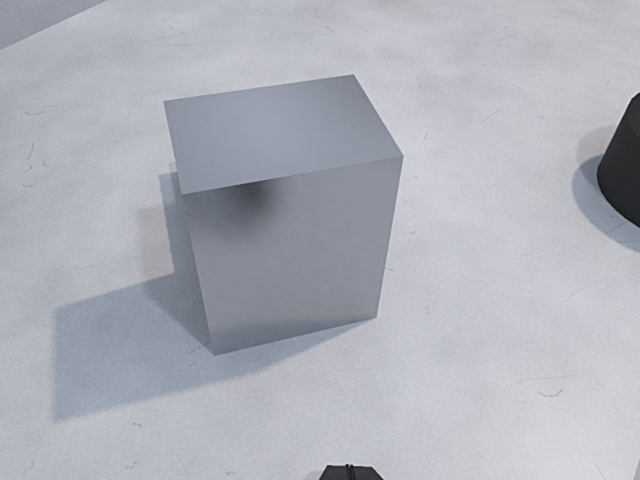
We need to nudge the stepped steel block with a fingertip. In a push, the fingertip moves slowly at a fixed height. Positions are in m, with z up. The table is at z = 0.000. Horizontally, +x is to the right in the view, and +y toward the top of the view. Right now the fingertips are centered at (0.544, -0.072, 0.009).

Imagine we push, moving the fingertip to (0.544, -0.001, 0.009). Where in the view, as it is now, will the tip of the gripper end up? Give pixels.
(341, 263)

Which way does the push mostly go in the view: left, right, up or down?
up

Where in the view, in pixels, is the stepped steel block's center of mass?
(274, 213)

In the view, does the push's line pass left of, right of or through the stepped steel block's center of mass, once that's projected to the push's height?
Right of it

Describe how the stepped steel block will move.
It slides, and turns counterclockwise by about 20° (seen from above).
